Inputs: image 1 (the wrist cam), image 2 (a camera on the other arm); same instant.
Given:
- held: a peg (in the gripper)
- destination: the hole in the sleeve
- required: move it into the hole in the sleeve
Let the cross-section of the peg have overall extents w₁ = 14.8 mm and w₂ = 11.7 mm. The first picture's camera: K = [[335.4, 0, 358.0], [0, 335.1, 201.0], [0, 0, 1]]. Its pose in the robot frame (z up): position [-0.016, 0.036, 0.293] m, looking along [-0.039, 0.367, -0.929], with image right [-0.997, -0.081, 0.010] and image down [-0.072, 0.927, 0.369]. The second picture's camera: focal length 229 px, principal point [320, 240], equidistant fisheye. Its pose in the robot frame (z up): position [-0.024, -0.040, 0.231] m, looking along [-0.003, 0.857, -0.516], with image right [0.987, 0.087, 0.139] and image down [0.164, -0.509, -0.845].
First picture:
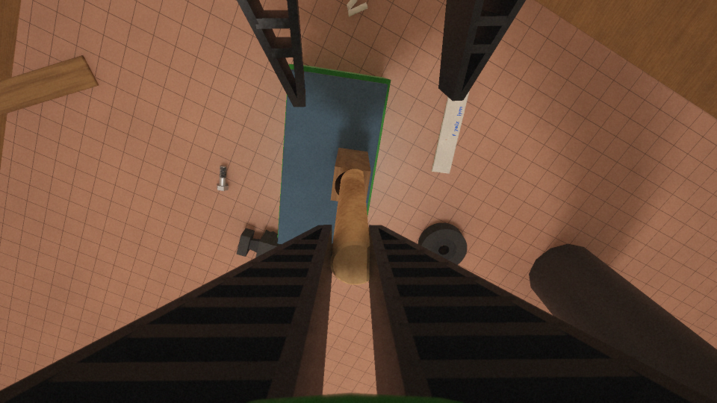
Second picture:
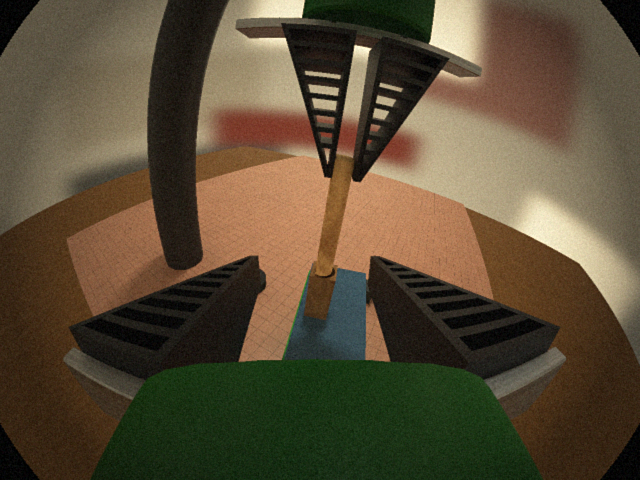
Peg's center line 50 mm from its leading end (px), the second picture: [333, 207]
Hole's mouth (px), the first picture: [350, 186]
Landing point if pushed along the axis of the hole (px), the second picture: [321, 272]
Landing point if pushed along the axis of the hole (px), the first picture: [354, 180]
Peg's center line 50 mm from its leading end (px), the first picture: [355, 220]
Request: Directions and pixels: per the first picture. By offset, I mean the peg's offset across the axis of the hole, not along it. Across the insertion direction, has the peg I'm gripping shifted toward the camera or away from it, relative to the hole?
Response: It has shifted toward the camera.
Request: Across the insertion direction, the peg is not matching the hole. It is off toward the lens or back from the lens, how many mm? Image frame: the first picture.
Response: Toward the lens, 3 mm.
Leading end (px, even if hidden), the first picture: [354, 182]
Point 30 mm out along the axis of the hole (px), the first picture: [349, 207]
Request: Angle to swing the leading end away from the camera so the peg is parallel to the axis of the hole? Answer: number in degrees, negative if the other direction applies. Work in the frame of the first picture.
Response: -1
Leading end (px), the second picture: [321, 270]
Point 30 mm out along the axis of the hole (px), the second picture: [330, 236]
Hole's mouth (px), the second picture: [324, 270]
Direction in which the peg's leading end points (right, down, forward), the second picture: [-0.14, 0.83, 0.53]
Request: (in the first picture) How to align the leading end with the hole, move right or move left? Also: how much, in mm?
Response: Left, 2 mm
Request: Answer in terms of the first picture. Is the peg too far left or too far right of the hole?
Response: right
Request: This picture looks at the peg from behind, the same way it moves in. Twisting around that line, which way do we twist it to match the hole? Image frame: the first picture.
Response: Clockwise.
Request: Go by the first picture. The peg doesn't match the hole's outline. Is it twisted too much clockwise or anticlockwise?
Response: anticlockwise
